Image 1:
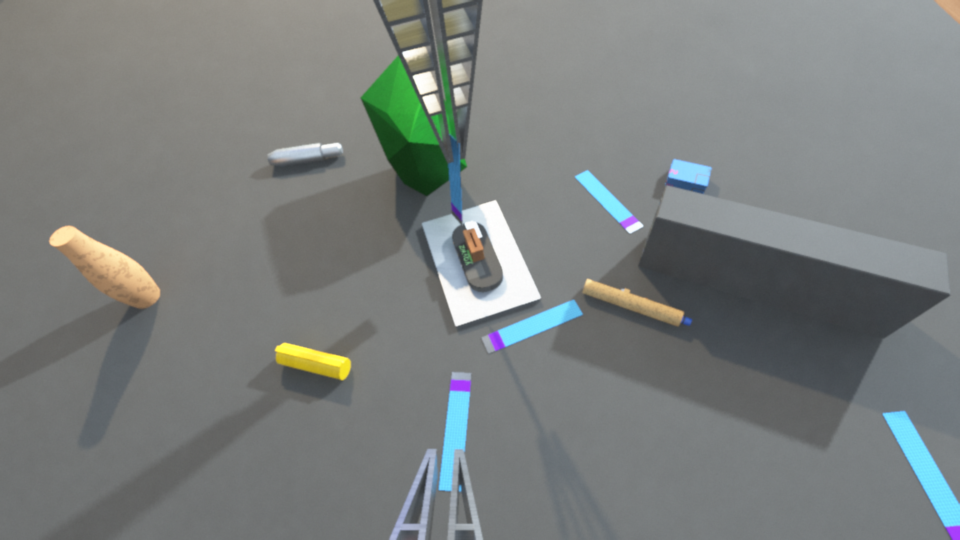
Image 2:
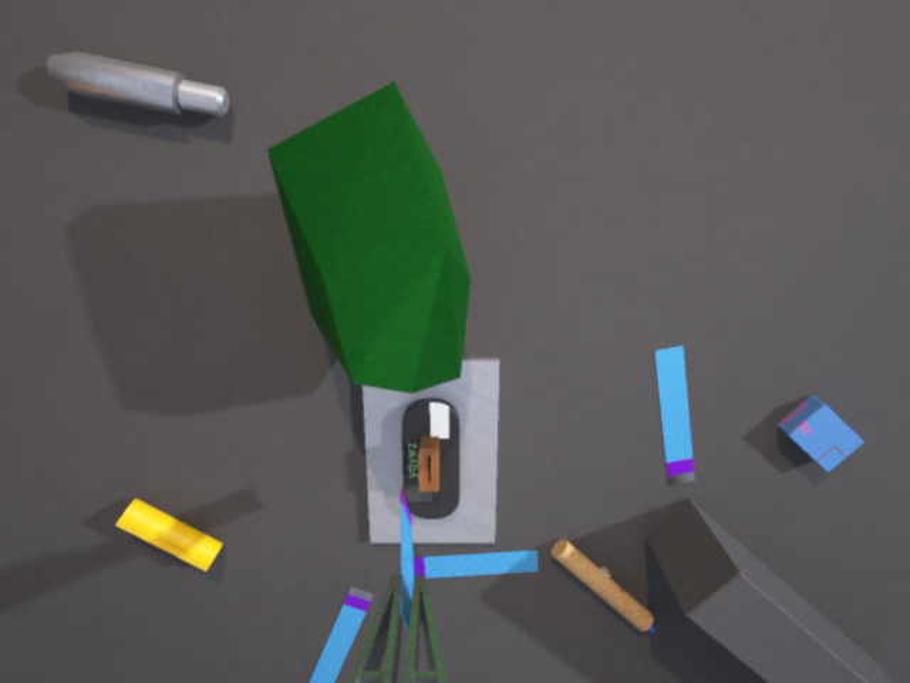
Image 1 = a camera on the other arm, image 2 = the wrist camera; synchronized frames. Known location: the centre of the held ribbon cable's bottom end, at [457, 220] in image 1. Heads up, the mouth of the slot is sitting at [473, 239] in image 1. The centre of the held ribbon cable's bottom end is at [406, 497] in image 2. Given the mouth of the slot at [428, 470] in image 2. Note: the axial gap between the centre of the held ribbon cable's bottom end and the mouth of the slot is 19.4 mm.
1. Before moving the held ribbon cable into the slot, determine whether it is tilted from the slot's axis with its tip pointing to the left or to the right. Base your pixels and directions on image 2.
left
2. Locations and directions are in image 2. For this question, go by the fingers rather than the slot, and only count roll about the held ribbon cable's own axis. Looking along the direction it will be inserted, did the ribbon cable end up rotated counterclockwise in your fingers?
Yes
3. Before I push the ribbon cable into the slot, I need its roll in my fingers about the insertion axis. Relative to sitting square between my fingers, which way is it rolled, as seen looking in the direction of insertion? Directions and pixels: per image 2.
Counterclockwise
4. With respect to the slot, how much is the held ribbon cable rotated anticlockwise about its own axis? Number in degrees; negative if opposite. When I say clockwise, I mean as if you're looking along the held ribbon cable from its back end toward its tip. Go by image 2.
17
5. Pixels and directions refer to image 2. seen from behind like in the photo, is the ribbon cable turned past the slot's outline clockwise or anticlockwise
anticlockwise
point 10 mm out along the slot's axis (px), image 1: [471, 229]
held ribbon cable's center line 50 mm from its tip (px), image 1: [453, 148]
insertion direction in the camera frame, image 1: [0.08, 0.54, 0.84]
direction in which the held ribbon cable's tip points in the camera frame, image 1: [0.00, 0.56, 0.83]
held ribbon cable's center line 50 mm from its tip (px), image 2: [408, 610]
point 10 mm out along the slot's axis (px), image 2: [427, 485]
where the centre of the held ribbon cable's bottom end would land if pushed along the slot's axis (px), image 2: [410, 467]
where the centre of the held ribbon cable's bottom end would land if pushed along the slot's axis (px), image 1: [461, 241]
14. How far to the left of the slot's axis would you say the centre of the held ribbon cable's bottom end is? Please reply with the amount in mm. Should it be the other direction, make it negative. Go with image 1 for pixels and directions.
6.7
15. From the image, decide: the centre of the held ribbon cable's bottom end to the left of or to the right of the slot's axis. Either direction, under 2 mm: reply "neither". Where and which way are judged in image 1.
left
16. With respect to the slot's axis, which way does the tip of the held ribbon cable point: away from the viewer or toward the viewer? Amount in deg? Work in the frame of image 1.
0°
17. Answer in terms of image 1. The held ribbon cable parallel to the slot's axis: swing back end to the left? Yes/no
yes
